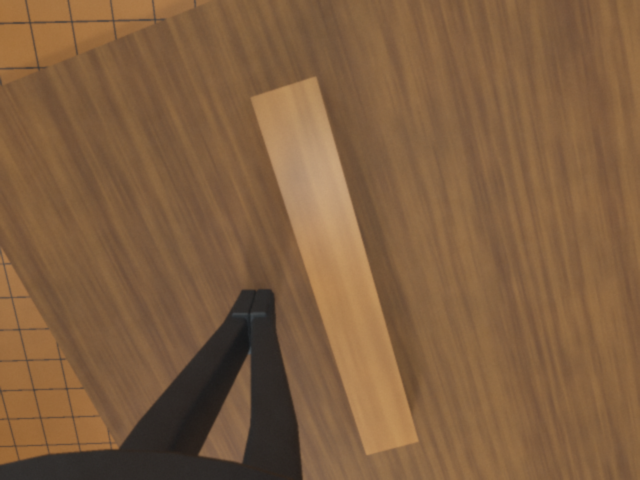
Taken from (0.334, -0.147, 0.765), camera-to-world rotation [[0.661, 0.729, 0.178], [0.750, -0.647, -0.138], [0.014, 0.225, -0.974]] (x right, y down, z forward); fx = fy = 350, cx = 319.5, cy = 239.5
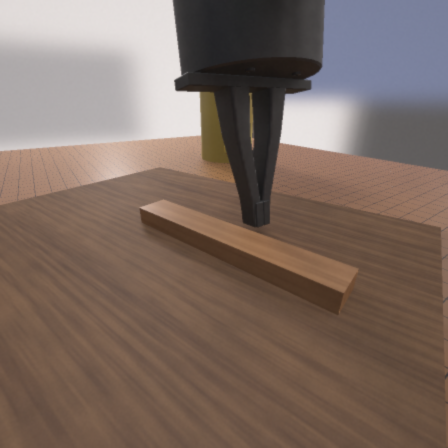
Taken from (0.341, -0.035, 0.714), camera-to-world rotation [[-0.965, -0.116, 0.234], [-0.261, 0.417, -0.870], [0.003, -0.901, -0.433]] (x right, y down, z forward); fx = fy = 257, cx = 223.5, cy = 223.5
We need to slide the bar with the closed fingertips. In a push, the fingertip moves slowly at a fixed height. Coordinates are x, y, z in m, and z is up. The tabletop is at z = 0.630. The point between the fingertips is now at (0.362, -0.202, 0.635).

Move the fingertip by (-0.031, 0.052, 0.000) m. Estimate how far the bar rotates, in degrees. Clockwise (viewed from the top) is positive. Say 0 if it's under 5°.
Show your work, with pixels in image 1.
The push goes from (258, 308) to (303, 159).
In image 1, it goes mostly up.
The center of mass is at (343, 284).
The push's line passes left of the center of mass.
Pushing up, left of the center of mass, turns it clockwise.
Answer: 12
